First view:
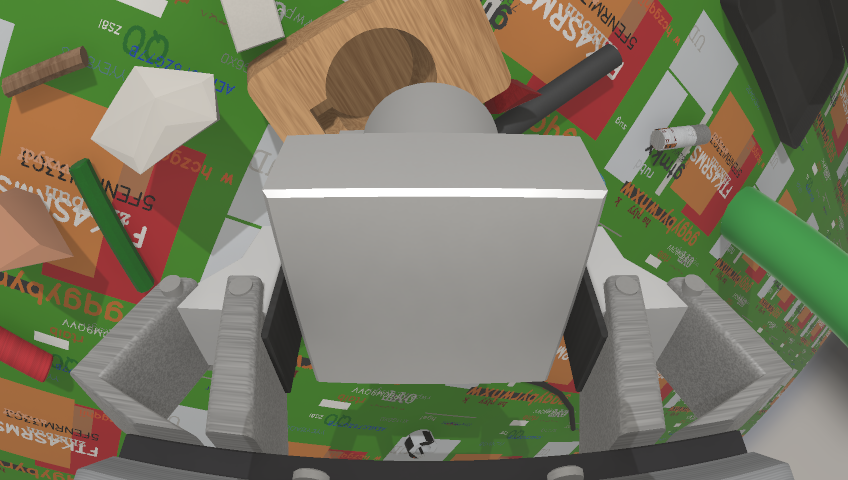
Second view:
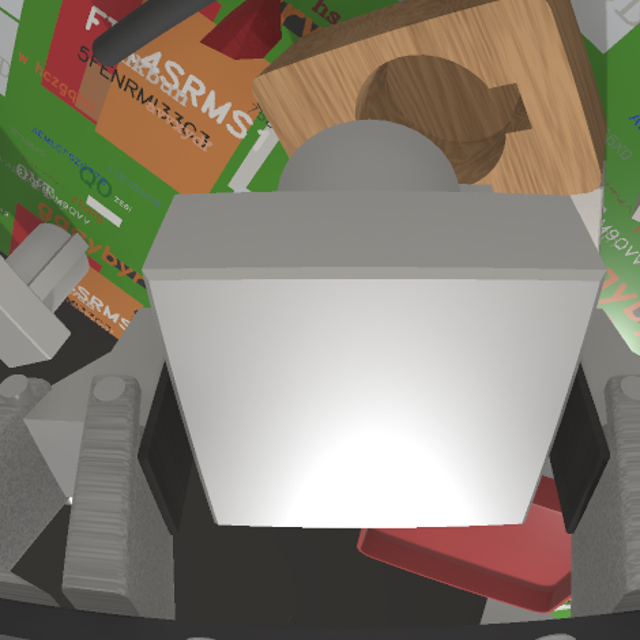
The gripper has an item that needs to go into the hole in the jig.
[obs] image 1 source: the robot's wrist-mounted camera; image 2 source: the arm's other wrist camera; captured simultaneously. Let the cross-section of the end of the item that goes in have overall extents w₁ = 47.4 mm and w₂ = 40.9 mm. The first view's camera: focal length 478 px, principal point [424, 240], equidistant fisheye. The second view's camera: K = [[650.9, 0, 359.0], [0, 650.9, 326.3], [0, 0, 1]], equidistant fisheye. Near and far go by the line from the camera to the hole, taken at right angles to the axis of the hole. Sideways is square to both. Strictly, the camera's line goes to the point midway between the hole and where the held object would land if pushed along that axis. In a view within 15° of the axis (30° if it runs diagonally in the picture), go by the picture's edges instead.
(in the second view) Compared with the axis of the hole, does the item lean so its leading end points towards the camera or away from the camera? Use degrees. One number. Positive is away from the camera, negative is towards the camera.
15
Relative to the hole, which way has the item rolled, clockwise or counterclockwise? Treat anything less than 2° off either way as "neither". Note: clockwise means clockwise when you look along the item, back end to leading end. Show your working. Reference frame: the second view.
Across its leading end, its midline runs from [267, 202] to [469, 202]
Matched to the hole, that would run from [279, 237] to [463, 164]
So it's rolled about 25° clockwise
So: Clockwise
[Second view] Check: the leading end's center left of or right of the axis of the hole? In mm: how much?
3.7 mm left
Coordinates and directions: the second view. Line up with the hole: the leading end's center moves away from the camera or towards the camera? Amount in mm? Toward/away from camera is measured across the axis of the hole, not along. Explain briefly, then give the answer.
The second view: leading end at [368, 201], hole at [428, 125]
The first view: leading end at [430, 143], hole at [382, 84]
Let g be the gap along the axis, d the offset away from the second view's camera, and s the offset to the right in the second view
s ≈ -3.7 mm
In the second view it looks 21.3 mm out along the axis: 0.55 g + 0.84 d + 0.02 s = 21.3
In the first view it looks 22.6 mm out along the axis: 0.36 g - 0.38 d - 0.85 s = 22.6
Solving: g = 47.8 mm, d = -5.9 mm
So: 5.9 mm away
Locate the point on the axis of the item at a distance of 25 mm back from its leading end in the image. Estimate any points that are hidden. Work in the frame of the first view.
[431, 191]
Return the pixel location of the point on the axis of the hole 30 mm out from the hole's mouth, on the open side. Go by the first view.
[407, 106]
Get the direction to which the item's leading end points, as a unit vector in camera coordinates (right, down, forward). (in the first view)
[0.00, -0.66, 0.75]
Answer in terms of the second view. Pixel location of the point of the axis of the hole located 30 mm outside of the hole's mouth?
[396, 183]
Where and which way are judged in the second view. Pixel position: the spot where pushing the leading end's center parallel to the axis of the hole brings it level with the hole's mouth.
[425, 104]
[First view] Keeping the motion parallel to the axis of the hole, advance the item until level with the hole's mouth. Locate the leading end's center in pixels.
[386, 100]
